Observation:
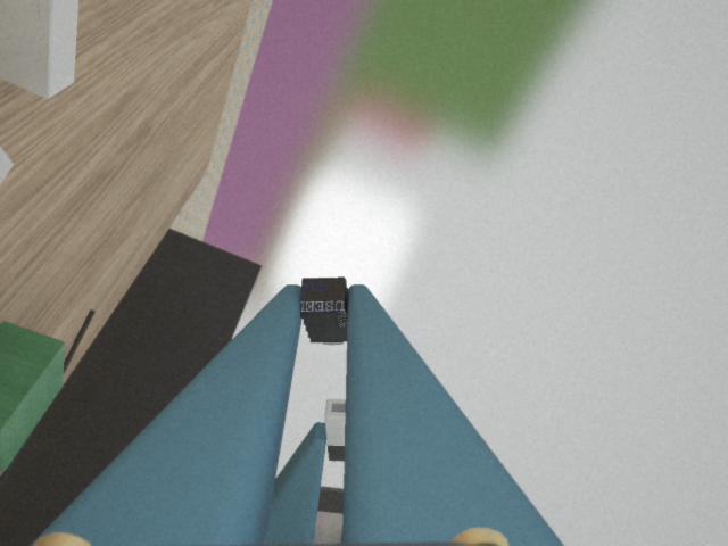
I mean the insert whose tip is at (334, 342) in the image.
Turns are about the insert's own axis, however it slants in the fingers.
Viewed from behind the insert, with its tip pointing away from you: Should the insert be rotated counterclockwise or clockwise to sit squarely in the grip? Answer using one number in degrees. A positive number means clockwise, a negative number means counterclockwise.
1
